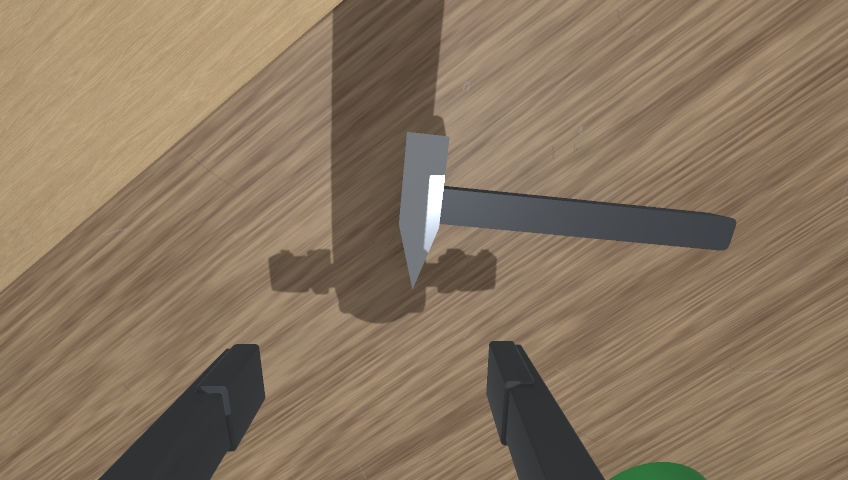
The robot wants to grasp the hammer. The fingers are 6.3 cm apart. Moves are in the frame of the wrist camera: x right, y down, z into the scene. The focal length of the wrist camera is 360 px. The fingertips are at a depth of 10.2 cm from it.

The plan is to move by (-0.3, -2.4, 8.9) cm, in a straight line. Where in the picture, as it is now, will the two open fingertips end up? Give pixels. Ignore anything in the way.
(332, 265) and (451, 264)

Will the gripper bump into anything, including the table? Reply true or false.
false

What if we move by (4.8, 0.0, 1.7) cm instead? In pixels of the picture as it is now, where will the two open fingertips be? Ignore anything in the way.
(433, 352) and (622, 349)

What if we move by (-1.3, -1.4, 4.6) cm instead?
(282, 295) and (436, 294)
